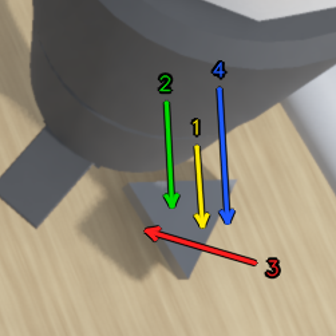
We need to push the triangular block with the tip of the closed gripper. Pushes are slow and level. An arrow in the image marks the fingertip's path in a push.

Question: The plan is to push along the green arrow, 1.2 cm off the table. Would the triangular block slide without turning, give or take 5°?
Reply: No
